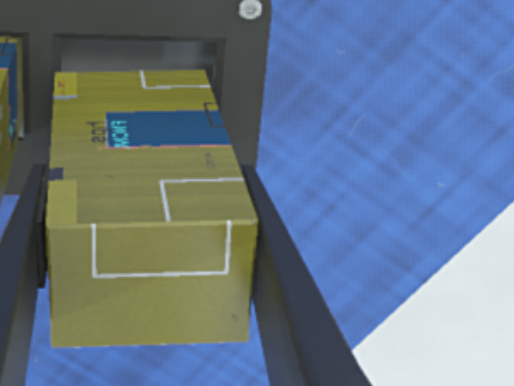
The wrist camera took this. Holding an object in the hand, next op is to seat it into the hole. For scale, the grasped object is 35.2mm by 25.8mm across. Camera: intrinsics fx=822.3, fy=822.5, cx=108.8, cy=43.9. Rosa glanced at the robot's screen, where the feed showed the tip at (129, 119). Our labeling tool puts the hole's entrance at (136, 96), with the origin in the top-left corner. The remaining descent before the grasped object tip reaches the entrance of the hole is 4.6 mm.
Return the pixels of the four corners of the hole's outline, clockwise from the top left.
(60, 41), (217, 45), (209, 148), (60, 144)
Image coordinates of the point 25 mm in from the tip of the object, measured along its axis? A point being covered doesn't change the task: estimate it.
(136, 172)
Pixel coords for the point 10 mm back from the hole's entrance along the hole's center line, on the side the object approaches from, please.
(137, 114)
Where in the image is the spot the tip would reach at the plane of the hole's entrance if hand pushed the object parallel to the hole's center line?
(129, 110)
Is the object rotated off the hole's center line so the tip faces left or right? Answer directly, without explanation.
Left
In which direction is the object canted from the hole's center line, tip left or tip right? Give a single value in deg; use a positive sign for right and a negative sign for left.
-3
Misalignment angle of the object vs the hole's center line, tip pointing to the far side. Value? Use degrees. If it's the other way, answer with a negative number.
0
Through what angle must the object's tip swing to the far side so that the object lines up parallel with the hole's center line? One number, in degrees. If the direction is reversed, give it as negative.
0
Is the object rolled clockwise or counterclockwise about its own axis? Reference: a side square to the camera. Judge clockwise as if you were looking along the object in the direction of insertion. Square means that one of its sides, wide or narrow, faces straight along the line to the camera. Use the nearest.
Clockwise
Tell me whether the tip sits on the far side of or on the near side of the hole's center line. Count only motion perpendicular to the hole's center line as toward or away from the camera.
Far side
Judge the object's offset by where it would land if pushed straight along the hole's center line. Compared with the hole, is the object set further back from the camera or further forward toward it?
Further back
